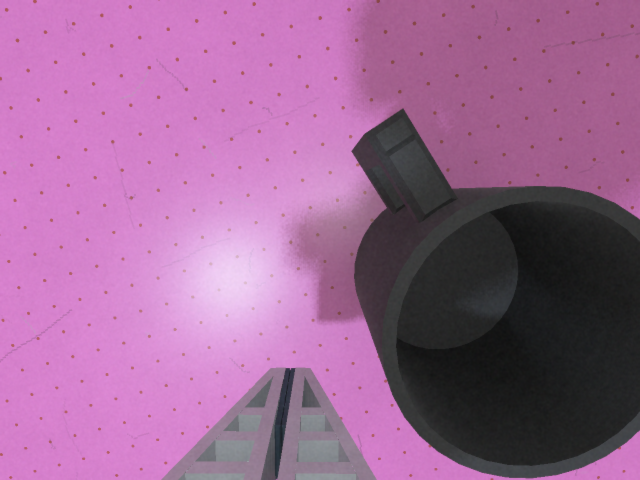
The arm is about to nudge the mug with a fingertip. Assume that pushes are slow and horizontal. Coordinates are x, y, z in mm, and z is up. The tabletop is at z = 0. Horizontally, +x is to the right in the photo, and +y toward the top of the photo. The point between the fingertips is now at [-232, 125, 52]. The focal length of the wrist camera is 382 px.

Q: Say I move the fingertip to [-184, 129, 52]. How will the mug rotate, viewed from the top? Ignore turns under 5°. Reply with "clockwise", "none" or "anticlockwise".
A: anticlockwise

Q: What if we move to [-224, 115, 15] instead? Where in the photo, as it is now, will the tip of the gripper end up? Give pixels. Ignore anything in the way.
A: [317, 366]

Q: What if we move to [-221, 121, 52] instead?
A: [325, 400]
